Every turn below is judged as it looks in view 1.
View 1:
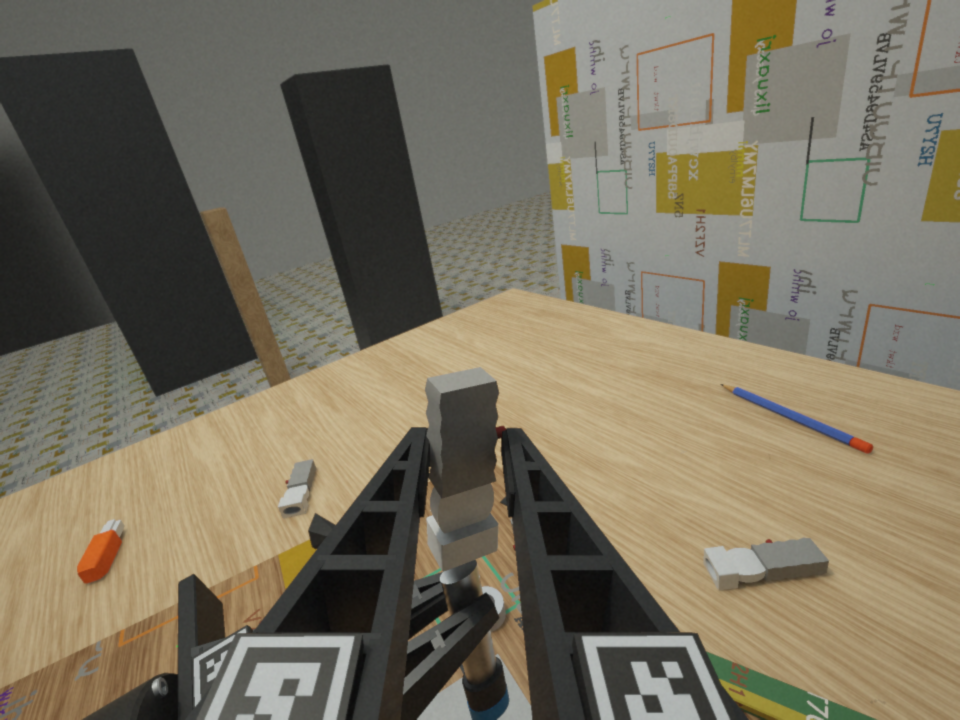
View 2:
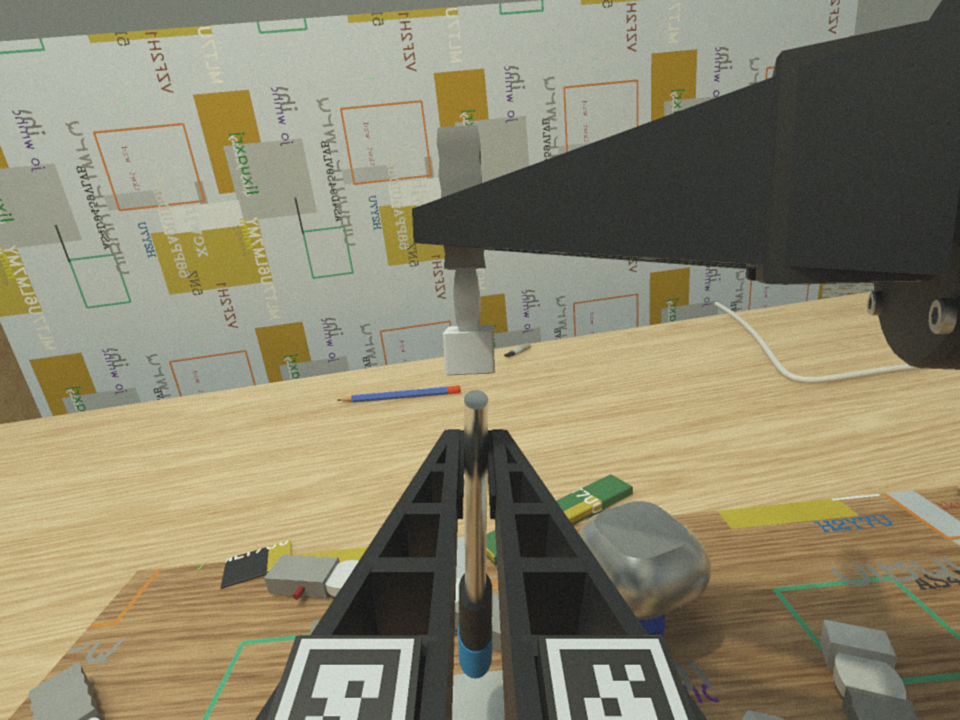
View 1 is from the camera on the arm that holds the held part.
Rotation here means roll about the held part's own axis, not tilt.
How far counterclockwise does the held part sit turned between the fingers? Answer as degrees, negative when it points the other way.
+25
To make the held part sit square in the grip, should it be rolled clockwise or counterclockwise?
Clockwise
